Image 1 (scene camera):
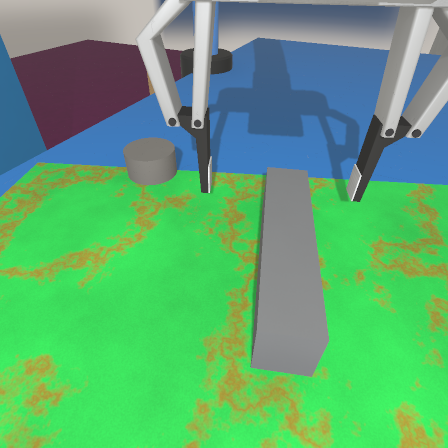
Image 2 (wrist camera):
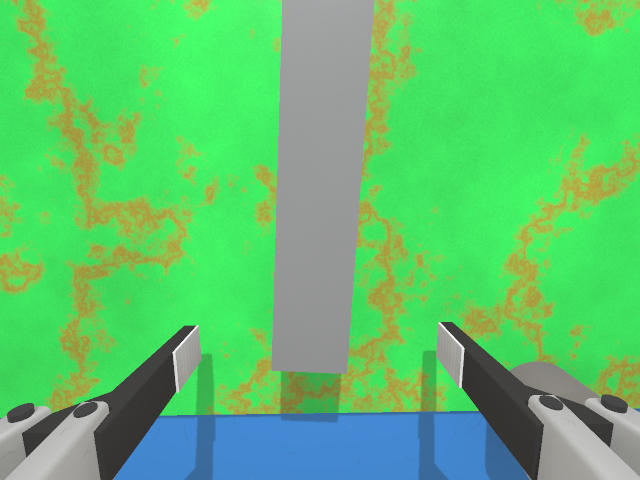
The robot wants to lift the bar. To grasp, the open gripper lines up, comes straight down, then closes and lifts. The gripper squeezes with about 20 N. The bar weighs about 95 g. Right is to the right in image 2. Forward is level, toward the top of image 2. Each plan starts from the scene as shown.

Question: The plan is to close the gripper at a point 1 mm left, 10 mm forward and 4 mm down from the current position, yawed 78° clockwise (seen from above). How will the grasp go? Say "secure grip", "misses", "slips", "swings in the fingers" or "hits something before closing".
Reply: hits something before closing

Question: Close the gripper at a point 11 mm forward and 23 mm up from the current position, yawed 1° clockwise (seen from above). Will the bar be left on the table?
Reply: Yes.

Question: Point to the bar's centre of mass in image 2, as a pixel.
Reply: [318, 197]

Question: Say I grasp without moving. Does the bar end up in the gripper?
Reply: Yes

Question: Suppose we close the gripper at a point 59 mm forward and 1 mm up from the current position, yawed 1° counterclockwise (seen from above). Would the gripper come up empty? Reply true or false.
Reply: false

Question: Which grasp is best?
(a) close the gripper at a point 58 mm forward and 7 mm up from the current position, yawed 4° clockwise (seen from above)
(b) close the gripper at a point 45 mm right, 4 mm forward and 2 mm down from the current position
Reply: (a)

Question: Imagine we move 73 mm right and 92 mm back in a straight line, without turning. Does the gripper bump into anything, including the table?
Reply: Yes

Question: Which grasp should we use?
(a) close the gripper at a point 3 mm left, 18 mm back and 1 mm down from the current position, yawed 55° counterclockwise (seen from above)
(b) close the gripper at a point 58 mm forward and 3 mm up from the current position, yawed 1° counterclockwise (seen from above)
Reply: (b)

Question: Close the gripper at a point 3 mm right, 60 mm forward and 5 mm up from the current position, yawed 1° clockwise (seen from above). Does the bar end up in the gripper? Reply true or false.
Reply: true

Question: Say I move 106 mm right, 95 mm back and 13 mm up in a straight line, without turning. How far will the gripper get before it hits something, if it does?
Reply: About 40 mm

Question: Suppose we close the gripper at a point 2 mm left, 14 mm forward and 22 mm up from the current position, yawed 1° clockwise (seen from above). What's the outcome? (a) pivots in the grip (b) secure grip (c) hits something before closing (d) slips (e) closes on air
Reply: e

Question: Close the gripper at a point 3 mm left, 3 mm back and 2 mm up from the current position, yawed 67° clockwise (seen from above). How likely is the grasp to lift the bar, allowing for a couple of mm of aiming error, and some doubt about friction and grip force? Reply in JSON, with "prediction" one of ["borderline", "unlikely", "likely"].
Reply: {"prediction": "unlikely"}
